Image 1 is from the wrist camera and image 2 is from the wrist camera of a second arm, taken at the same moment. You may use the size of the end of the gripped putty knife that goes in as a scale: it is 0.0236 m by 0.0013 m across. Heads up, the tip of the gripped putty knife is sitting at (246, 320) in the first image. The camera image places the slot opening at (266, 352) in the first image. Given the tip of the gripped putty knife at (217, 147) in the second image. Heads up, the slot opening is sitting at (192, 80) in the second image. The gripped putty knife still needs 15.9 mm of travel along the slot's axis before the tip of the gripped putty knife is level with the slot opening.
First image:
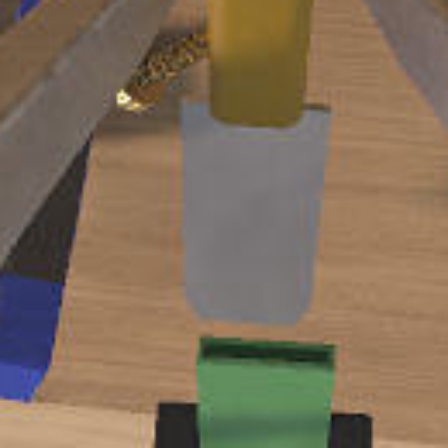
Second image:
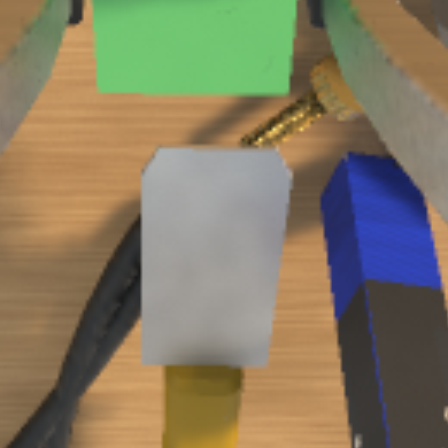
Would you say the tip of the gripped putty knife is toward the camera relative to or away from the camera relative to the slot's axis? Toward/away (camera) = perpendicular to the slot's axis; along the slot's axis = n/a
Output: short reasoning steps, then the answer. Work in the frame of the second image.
The second image: leading end at (217, 147), slot at (192, 80)
The first image: leading end at (246, 320), slot at (266, 352)
Let g be the gap along the axis, d the offset away from the second image's camera, and s the offset to the right in the second image
s ≈ 4.0 mm
In the second image it looks 9.8 mm out along the axis: 0.56 g - 0.83 d + 0.01 s = 9.8
In the first image it looks 5.2 mm out along the axis: 0.39 g + 0.92 d - 0.02 s = 5.2
Solving: g = 15.9 mm, d = -1.0 mm
Final answer: toward
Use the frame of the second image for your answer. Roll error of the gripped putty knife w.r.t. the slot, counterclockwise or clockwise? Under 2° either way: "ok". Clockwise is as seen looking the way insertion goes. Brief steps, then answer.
Across its leading end, its midline runs from (160, 146) to (275, 148)
Matched to the slot, that would run from (160, 146) to (275, 148)
So it's rolled about 0°
Final answer: ok
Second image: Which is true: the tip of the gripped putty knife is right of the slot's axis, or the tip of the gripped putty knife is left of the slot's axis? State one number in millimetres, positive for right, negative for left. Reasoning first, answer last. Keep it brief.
Leading end at (217, 147), slot at (192, 80)
Gap along the axis ≈ 15.9 mm
Pushed straight in, it lands at (220, 87)
Its miss has a component of 27.5 px right
Scale that way ≈ 6.86 px/mm
Offset = 27.5 / 6.86 = 4.0 mm
Final answer: 4.0
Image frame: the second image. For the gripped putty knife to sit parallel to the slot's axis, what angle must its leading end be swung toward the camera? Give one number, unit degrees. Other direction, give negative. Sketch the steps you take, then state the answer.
Leading end at (217, 147)
50 mm back along its center line: (208, 301)
If it were straight, that would be at (212, 303)
The difference has a component of 1.6 px away from the camera
At about 5.56 px/mm, that's 1.6 / 5.56 = 0.3 mm
Its back end leans asin(0.3 / 50) = 0° that way
Final answer: 0
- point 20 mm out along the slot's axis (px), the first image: (268, 306)
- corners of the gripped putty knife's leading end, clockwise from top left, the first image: (200, 315), (292, 322), (292, 326), (200, 319)
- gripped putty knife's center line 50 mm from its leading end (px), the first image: (252, 184)
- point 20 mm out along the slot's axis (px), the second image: (191, 155)
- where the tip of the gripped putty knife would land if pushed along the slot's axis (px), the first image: (246, 357)
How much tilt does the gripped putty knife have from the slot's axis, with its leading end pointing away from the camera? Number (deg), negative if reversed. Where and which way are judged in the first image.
0
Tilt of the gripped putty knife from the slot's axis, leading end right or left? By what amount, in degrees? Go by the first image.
left, 1°
